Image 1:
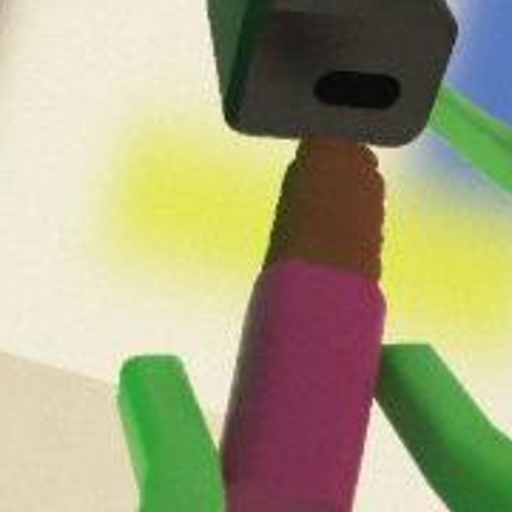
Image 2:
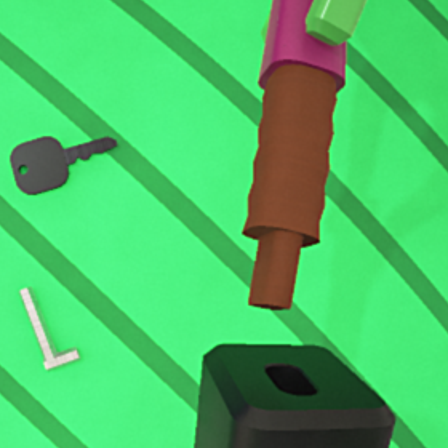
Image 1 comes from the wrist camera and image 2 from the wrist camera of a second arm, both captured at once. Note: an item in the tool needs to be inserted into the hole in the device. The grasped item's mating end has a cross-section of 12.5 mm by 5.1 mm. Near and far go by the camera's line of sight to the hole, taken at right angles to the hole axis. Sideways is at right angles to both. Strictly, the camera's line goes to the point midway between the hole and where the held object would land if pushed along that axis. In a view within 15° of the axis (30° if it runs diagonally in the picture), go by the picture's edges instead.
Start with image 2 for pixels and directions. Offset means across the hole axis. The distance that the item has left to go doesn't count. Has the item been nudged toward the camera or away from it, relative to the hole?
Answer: Away from it
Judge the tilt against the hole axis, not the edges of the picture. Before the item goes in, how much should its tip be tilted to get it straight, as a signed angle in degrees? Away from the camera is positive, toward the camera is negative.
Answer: +19°
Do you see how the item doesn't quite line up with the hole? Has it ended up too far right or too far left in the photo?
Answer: It's ended up too far left.
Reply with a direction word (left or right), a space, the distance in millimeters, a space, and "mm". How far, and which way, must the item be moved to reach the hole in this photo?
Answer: right 5.2 mm
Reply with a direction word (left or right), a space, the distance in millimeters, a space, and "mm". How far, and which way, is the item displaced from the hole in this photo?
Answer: left 5.2 mm
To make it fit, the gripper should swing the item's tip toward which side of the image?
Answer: Right
